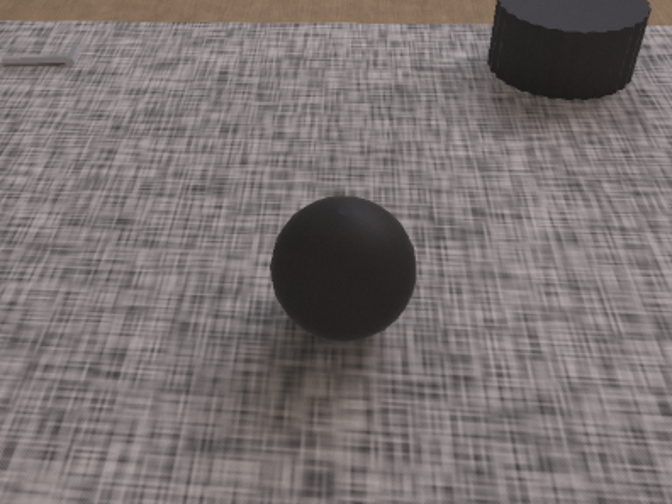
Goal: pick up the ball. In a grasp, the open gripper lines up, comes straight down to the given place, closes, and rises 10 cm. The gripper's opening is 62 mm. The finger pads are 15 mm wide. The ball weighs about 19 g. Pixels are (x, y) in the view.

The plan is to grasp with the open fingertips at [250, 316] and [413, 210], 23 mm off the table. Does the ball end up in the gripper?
Yes.
